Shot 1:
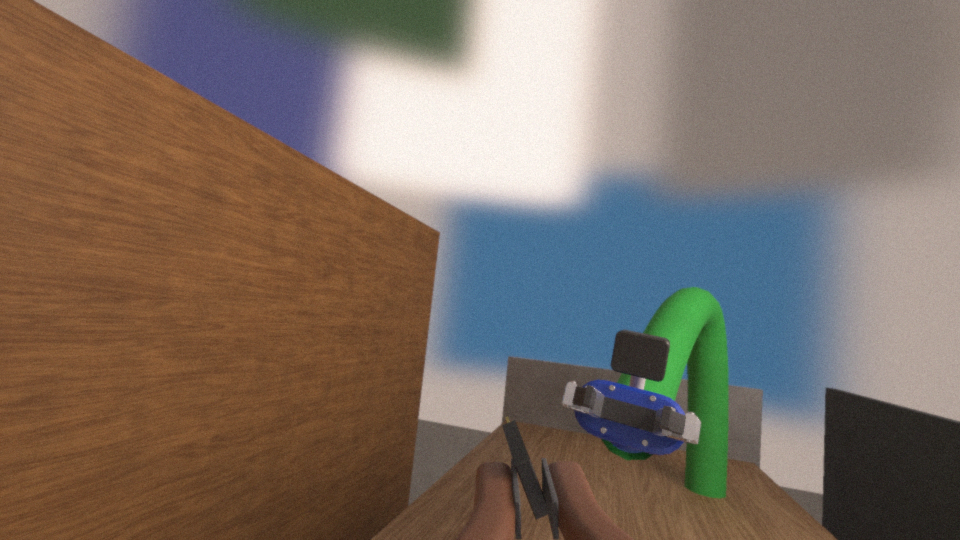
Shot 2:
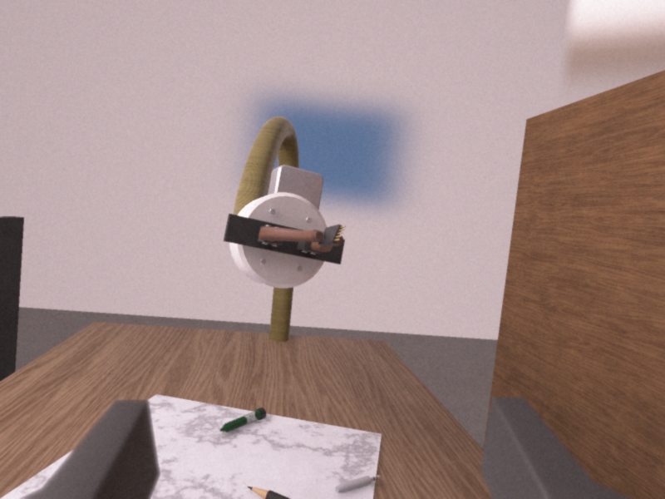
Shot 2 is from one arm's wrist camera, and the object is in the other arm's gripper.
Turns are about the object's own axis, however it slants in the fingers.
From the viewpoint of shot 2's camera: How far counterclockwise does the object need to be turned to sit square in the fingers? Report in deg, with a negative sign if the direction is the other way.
19
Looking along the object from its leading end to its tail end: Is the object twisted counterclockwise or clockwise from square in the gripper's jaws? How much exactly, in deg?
clockwise, 19°
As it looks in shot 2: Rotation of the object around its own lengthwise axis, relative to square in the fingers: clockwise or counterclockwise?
clockwise
